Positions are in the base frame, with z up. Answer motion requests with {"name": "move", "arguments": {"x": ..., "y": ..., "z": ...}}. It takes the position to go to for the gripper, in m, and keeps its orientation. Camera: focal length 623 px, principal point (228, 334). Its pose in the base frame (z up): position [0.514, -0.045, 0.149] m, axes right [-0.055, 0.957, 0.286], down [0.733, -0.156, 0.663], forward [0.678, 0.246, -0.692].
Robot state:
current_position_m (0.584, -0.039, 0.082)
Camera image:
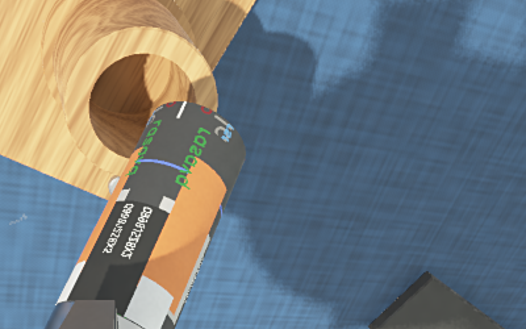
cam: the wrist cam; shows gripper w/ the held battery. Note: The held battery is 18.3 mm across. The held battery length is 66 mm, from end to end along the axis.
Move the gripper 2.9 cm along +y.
{"name": "move", "arguments": {"x": 0.584, "y": -0.010, "z": 0.082}}
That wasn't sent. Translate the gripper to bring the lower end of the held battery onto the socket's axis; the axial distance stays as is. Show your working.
Now at (0.584, -0.039, 0.082)
Move by (-0.001, -0.007, 0.000)
x: 0.584 - 0.001 = 0.583
y: -0.039 - 0.007 = -0.046
z: 0.082 + 0.000 = 0.082
Answer: {"name": "move", "arguments": {"x": 0.583, "y": -0.046, "z": 0.082}}
